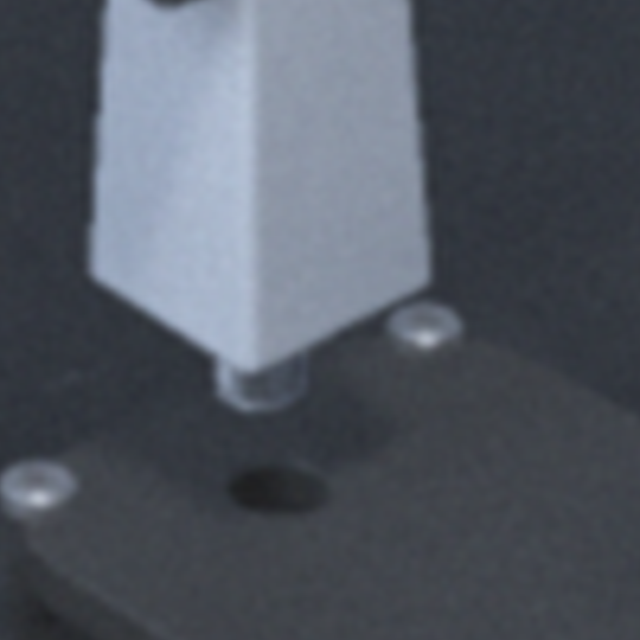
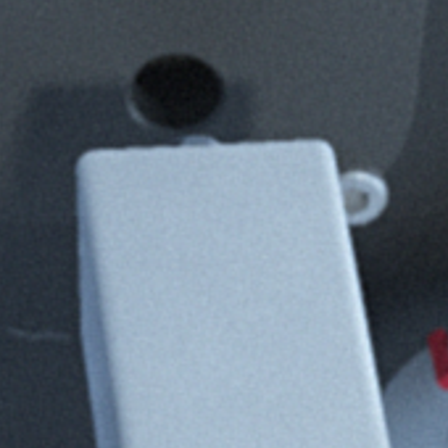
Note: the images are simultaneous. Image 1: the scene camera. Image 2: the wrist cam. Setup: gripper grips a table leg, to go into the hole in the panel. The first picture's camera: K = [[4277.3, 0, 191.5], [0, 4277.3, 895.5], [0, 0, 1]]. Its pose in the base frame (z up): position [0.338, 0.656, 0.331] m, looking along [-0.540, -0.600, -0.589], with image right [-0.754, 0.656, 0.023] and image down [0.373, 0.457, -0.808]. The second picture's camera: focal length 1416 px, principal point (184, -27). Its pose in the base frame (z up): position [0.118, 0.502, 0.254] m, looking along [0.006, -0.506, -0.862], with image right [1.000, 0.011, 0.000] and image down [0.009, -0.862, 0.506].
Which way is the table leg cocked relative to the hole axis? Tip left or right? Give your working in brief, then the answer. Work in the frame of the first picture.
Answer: Tip at (261, 386)
30 mm back along its center line: (258, 79)
If it were straight, that would be at (273, 62)
The difference has a component of 14.6 px left
At about 12.32 px/mm, that's 14.6 / 12.32 = 1.2 mm
Its rear end leans asin(1.2 / 30) = 2° that way, so its tip points right
Answer: Right
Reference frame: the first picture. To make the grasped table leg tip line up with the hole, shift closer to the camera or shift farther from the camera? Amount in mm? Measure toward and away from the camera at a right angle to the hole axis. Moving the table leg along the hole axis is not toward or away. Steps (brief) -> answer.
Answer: The first picture: tip at (261, 386), hole at (279, 486)
The second picture: tip at (190, 169), hole at (175, 95)
Let g be the gap along the axis, d the offset away from the first picture's camera, and s the offset to the right in the first picture
s ≈ -1.9 mm
In the first picture it looks 8.5 mm out along the axis: 0.86 g + 0.51 d = 8.5
In the second picture it looks 1.4 mm across the axis (right is positive): -0.68 d - 0.73 s = 1.4
Solving: g = 9.9 mm, d = 0.0 mm
Answer: 0.0 mm
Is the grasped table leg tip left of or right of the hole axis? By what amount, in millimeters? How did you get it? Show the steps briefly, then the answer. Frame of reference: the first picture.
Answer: Tip at (261, 386), hole at (279, 486)
Gap along the axis ≈ 9.9 mm
Pushed straight in, it lands at (257, 485)
Its miss has a component of 22.0 px left
Scale that way ≈ 11.5 px/mm
Offset = 22.0 / 11.5 = 1.9 mm
Answer: Left, 1.9 mm
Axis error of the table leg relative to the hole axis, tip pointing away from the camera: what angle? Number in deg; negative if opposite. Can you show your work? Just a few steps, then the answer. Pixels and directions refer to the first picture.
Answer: If it were straight, the table leg would be seen about 61° from end-on
It's seen about 55° from end-on
Its rear end leans 61 - 55 = 6° closer to the camera, so its tip points farther from the camera
Answer: +6
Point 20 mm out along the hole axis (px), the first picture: (288, 281)
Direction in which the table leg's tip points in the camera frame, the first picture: [0.02, 0.75, 0.66]
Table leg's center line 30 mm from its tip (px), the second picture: (231, 410)
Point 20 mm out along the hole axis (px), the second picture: (174, 231)
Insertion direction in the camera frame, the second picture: [0.00, -0.51, 0.86]
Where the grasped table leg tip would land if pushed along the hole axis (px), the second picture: (190, 105)
